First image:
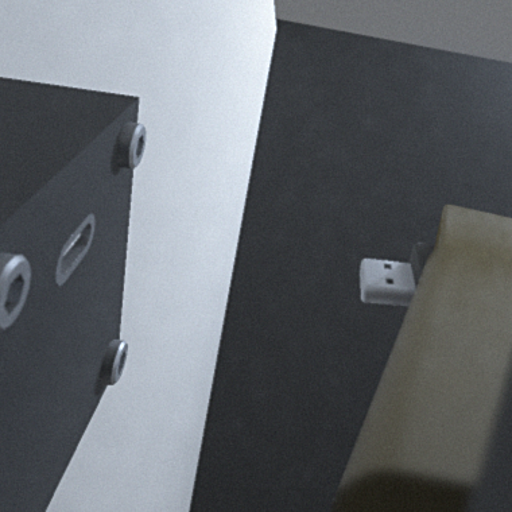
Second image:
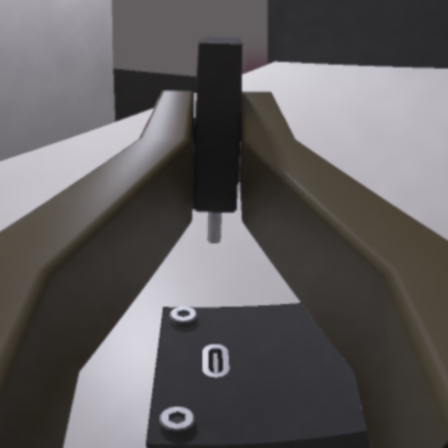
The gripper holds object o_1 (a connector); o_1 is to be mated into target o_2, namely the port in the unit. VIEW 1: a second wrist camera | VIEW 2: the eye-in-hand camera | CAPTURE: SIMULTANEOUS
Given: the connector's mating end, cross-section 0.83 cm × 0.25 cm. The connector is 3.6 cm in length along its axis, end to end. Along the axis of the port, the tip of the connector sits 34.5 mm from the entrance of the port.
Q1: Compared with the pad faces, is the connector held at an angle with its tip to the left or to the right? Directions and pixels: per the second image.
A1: Left
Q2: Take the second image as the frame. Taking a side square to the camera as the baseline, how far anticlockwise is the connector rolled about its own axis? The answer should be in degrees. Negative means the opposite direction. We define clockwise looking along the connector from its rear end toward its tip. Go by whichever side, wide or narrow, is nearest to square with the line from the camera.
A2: 1
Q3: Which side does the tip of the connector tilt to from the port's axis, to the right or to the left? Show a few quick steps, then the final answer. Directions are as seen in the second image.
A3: Tip at (214, 234)
30 mm back along its center line: (219, 76)
If it were straight, that would be at (212, 76)
The difference has a component of 6.4 px to the right
At about 5.88 px/mm, that's 6.4 / 5.88 = 1.1 mm
Its rear end leans asin(1.1 / 30) = 2° that way, so its tip points to the left
Answer: Left
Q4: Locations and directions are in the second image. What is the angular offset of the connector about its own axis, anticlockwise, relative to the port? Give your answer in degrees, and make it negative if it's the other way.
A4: -1
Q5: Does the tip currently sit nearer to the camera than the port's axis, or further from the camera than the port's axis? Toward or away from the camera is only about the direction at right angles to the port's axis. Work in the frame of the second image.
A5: Nearer
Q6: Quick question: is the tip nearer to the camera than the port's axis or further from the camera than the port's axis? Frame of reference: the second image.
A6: Nearer
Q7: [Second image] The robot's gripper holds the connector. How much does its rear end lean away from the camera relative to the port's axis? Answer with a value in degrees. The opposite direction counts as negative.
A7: 0
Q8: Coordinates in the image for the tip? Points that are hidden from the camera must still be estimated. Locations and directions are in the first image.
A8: (362, 279)
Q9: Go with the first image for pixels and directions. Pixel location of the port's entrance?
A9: (76, 247)
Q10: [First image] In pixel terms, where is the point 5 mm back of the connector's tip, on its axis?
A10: (398, 283)
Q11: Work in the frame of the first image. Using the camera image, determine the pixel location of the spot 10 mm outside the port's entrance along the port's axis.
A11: (166, 254)
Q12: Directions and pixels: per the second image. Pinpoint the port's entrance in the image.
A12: (215, 360)
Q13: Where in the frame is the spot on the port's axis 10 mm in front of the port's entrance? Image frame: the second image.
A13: (215, 327)
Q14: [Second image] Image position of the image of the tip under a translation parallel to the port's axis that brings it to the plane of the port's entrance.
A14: (215, 367)
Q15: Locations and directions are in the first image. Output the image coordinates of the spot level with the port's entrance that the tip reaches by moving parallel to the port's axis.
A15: (68, 257)
